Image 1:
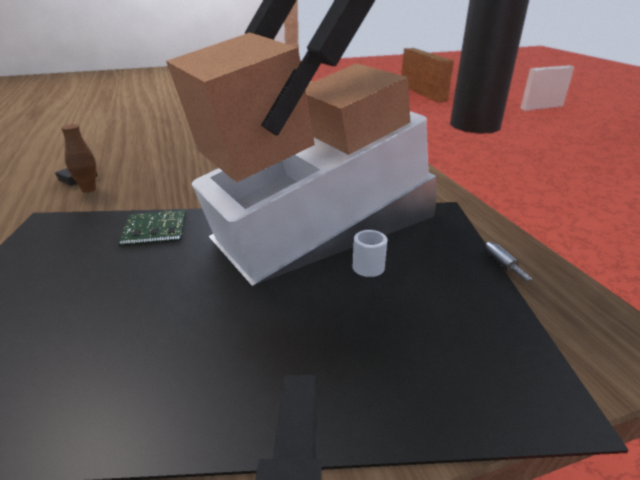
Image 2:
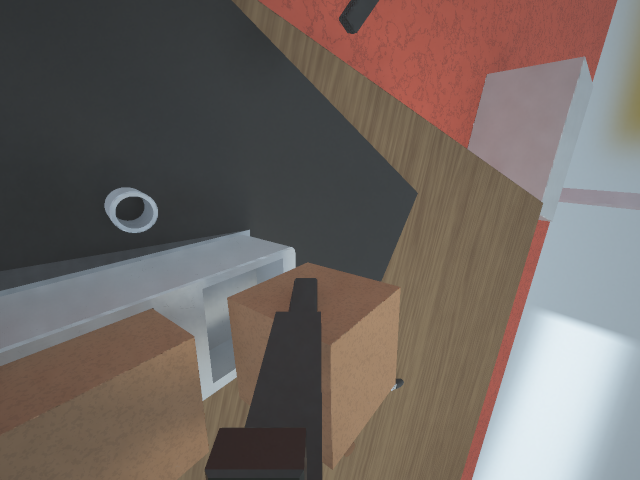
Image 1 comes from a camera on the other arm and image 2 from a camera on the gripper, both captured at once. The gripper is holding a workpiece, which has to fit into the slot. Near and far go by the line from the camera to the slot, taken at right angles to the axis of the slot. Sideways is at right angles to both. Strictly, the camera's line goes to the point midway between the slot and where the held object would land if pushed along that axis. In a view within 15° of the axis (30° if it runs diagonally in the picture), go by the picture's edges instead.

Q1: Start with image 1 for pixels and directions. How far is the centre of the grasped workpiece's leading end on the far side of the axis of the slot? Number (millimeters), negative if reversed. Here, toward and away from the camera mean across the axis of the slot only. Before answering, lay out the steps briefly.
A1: Image 1: leading end at (254, 148), slot at (263, 173)
Image 2: leading end at (276, 324), slot at (250, 316)
Let g be the gap along the axis, d the offset away from image 1's camera, and s the offset to the right in image 1
s ≈ -0.3 mm
In image 1 it looks 18.0 mm out along the axis: 0.88 g + 0.48 d = 18.0
In image 2 it looks -2.0 mm across the axis (down is positive): 0.92 d + 0.39 s = -2.0
Solving: g = 21.6 mm, d = -2.0 mm
Answer: -2.0

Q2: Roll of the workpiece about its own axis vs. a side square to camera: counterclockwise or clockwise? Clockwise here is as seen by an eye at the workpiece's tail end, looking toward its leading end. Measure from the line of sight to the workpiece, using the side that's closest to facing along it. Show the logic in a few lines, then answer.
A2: Across its leading end, its midline runs from (216, 165) to (291, 132)
Square to the camera, that would run from (211, 158) to (297, 138)
So it's rolled about 22° counterclockwise
Answer: Counterclockwise

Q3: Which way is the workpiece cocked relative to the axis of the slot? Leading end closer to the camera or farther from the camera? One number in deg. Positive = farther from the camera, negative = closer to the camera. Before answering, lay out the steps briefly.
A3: If it were straight, the workpiece would be seen about 65° from end-on
It's seen about 64° from end-on
Its tail end leans 65 - 64 = 1° closer to the camera, so its leading end points farther from the camera
Answer: +1
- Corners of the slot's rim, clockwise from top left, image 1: (209, 177), (277, 144), (320, 169), (245, 209)
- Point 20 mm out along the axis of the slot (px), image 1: (255, 149)
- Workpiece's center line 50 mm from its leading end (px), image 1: (235, 76)
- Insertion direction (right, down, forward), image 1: [0.19, 0.76, 0.62]
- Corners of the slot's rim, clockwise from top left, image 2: (202, 289), (282, 258), (285, 335), (213, 383)
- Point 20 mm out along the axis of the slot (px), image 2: (273, 327)
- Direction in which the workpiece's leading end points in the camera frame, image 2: [-0.78, -0.15, 0.61]
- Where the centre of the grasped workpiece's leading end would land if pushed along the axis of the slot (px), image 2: (251, 312)
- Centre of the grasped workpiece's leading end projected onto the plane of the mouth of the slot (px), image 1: (263, 175)
